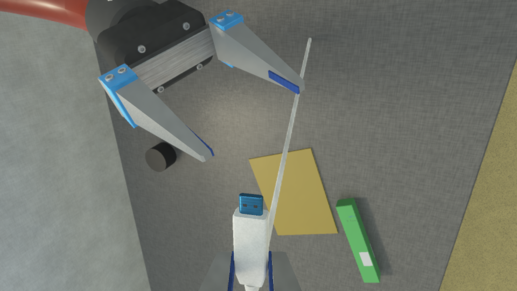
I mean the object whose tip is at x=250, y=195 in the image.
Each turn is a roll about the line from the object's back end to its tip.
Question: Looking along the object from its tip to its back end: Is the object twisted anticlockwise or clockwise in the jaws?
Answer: clockwise

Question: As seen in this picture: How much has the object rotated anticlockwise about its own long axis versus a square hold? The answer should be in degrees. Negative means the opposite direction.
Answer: -11
